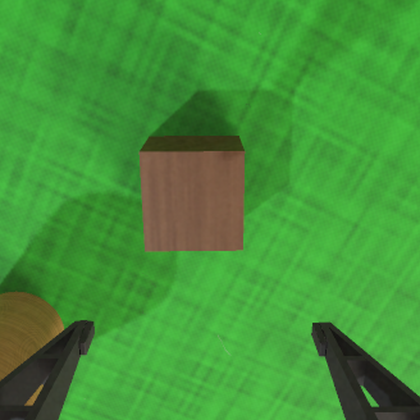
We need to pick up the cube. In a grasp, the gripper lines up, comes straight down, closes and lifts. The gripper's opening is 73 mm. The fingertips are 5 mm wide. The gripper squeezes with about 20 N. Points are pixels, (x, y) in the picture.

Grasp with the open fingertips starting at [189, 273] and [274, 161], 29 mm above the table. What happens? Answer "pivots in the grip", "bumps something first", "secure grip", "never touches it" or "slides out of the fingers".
slides out of the fingers
